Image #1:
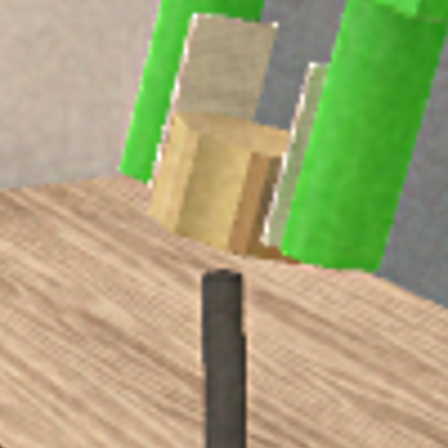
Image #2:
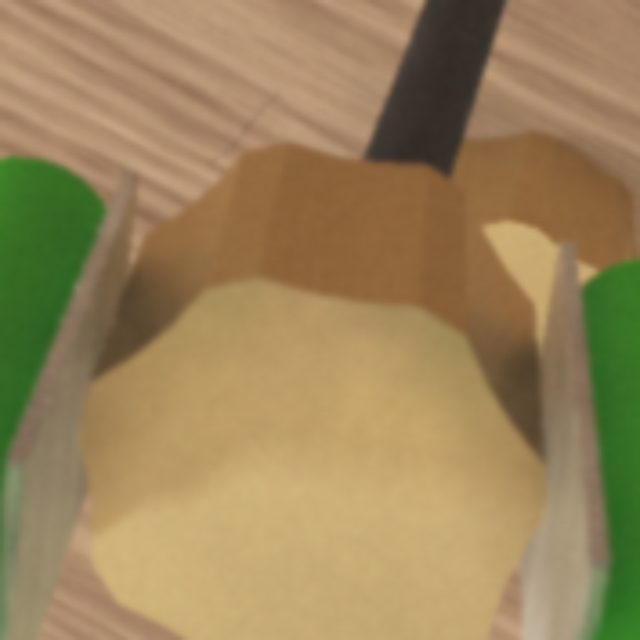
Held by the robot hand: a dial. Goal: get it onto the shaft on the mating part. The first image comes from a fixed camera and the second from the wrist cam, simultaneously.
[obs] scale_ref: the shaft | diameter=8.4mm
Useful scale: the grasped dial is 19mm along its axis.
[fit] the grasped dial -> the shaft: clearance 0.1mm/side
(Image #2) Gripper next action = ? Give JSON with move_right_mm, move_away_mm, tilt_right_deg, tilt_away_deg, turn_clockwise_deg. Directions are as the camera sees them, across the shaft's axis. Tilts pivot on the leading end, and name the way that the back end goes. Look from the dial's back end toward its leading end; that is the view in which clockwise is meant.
{"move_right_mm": 1.6, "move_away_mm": 3.3, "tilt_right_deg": -7, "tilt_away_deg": 14, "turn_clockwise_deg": 0}
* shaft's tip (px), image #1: (222, 273)
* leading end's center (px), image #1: (232, 236)
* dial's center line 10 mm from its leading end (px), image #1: (245, 185)
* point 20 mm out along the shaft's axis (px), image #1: (220, 168)
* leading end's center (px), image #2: (329, 327)
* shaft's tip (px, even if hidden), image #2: (358, 305)
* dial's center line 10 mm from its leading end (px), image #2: (318, 407)
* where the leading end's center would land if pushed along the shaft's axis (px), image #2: (350, 271)
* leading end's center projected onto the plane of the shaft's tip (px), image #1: (232, 269)
